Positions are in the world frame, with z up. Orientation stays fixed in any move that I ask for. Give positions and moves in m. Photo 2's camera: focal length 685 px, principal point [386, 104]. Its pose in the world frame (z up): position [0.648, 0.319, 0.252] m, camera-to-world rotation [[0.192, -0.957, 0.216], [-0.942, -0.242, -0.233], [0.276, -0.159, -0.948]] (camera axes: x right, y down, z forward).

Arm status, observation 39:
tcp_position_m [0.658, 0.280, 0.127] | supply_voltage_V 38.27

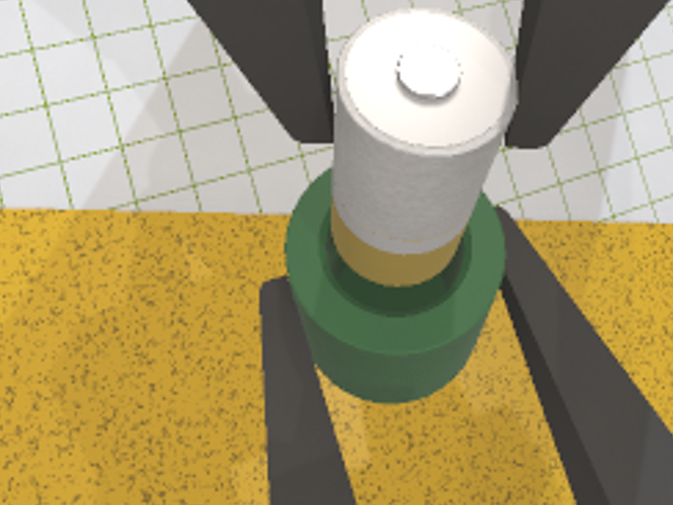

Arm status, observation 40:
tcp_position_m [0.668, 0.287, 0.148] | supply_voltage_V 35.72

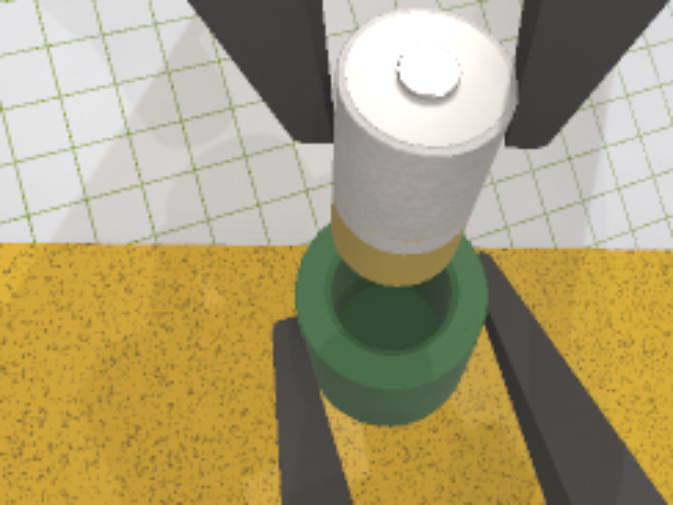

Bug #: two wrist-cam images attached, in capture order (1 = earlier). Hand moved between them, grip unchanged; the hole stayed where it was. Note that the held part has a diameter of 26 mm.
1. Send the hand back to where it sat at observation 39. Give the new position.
[0.658, 0.280, 0.127]
